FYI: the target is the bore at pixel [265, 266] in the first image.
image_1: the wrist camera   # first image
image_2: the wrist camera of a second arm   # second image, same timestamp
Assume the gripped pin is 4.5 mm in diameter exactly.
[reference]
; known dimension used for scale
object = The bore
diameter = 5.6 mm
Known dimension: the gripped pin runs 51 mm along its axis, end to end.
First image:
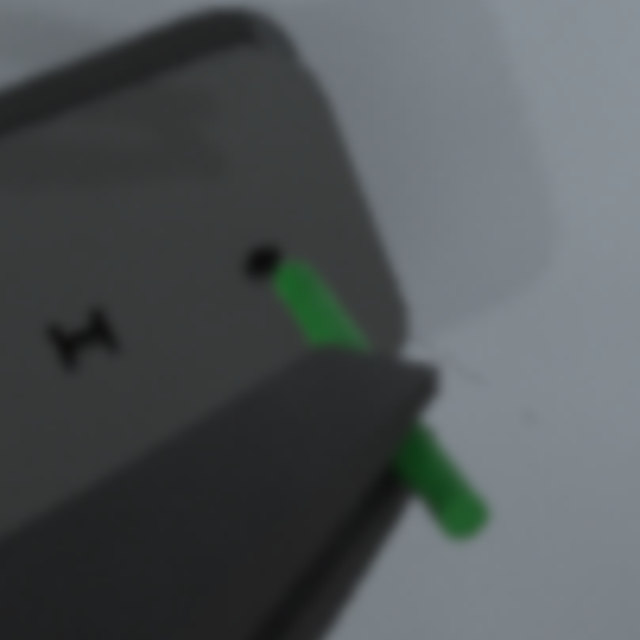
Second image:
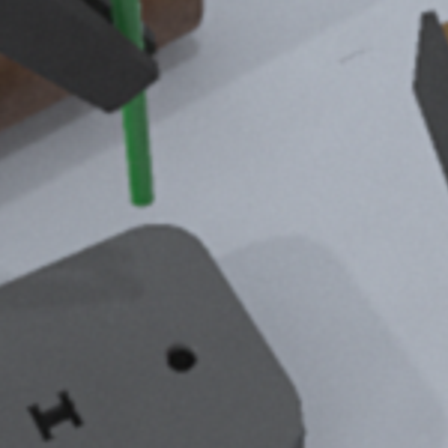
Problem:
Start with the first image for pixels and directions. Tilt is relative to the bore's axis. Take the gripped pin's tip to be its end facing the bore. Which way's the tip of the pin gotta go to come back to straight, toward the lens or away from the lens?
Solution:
Toward

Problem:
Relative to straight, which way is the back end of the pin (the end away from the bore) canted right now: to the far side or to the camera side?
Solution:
Camera side

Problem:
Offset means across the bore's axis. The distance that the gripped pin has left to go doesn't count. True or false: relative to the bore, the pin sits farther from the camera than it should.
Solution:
False

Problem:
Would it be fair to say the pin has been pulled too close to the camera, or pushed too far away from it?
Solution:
pulled

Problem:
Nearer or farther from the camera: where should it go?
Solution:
farther

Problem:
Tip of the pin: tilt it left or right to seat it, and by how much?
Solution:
Right by 3°
